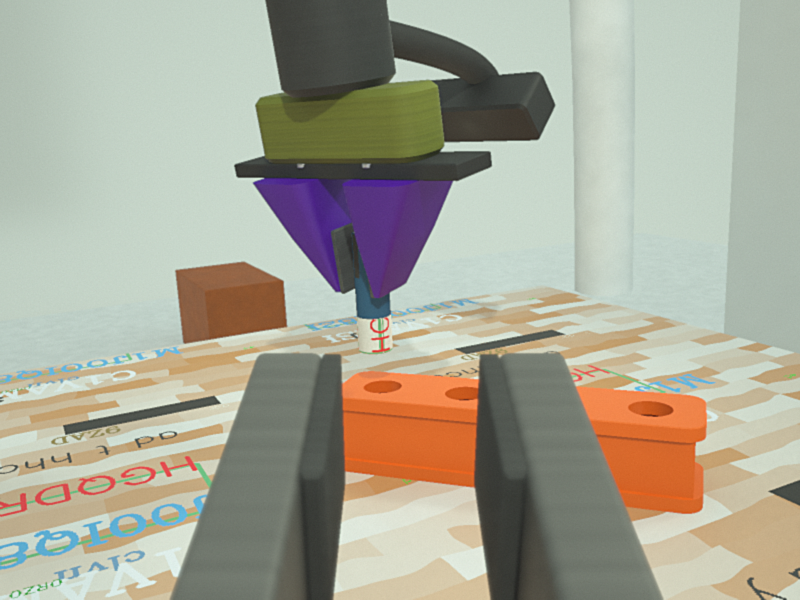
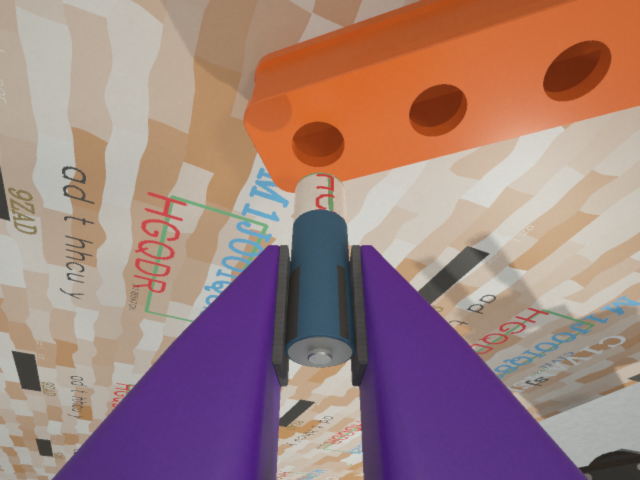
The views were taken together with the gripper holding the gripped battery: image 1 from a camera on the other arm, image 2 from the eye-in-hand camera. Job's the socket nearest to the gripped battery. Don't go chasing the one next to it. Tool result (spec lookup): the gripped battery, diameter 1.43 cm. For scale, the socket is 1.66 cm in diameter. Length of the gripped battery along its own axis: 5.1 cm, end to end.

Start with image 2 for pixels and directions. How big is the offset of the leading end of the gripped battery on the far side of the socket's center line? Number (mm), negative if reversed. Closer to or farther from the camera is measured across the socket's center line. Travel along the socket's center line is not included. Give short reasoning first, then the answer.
Image 2: tip at [320, 191], socket at [318, 145]
Image 1: tip at [375, 349], socket at [382, 386]
Let g be the gap along the axis, d the offset away from image 2's camera, and s the offset to the right in image 2
s ≈ 0.6 mm
In image 2 it looks 12.9 mm out along the axis: 0.55 g + 0.83 d = 12.9
In image 1 it looks 15.5 mm out along the axis: 0.94 g - 0.25 d - 0.22 s = 15.5
Solving: g = 17.7 mm, d = 3.8 mm
Answer: 3.8
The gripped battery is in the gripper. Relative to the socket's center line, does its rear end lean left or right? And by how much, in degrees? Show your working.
Tip at [320, 191]
50 mm back along its center line: [320, 353]
If it were straight, that would be at [320, 352]
The difference has a component of 0.0 px right
At about 4.98 px/mm, that's 0.0 / 4.98 = 0.0 mm
Its rear end leans asin(0.0 / 50) = 0° that way
Answer: 0°
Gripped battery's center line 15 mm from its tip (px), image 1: [373, 315]
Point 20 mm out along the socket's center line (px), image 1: [380, 341]
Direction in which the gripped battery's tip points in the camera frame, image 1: [0.05, 0.97, 0.23]
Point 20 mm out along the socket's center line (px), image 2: [318, 186]
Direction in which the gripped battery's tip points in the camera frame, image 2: [0.00, -0.73, 0.68]
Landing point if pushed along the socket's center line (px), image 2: [320, 155]
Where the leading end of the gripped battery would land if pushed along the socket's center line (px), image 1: [377, 389]
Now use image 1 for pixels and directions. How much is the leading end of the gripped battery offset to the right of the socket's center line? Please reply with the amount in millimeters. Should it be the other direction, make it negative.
-2.1
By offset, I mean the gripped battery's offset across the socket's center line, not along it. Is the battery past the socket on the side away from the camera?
No
